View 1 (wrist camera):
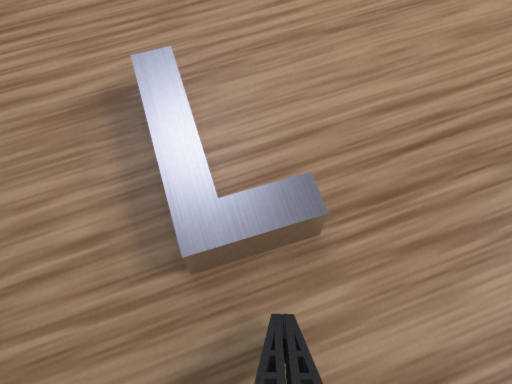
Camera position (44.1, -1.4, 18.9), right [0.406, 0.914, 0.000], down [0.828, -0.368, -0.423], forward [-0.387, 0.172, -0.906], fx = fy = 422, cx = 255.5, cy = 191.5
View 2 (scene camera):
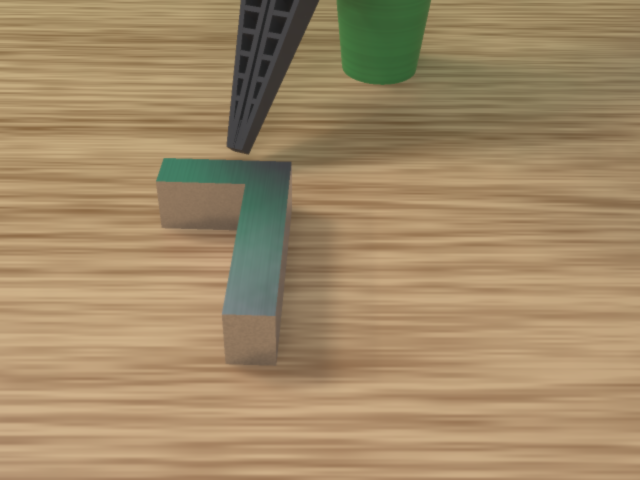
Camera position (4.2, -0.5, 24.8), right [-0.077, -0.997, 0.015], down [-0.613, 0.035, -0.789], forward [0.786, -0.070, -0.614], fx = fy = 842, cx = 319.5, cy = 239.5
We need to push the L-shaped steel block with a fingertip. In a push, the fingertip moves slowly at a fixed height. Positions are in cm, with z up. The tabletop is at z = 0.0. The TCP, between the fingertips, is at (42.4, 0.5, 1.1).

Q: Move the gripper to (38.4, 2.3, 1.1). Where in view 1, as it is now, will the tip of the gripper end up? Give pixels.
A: (278, 222)

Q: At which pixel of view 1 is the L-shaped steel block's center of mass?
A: (204, 170)

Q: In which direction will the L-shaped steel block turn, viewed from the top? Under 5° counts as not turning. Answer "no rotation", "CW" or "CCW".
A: CCW

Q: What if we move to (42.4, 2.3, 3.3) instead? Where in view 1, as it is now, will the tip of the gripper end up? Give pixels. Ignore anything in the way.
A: (329, 297)
